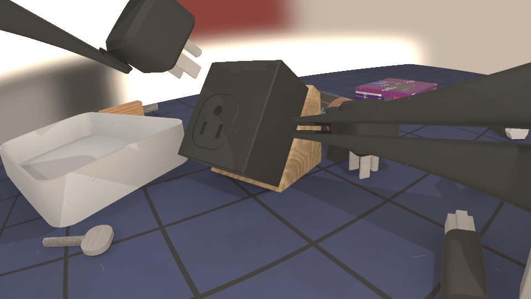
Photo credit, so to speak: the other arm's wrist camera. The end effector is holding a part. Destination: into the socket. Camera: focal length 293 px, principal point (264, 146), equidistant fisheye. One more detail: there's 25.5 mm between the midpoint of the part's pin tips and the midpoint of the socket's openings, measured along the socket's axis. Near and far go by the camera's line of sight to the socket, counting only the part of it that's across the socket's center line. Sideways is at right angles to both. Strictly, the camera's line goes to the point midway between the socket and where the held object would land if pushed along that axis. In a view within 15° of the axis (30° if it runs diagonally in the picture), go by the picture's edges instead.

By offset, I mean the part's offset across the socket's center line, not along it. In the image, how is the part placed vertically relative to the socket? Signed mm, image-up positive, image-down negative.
+19 mm

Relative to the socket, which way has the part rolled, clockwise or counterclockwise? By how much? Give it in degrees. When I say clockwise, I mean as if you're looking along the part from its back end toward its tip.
clockwise, 1°

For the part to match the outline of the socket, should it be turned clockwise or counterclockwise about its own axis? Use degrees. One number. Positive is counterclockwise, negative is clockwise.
+1

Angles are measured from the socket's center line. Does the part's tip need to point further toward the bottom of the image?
No
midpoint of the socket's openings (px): (214, 120)
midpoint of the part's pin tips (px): (194, 64)
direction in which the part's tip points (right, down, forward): [0.52, 0.32, 0.79]
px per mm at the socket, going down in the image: 1.9
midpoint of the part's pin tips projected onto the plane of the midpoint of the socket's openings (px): (227, 86)
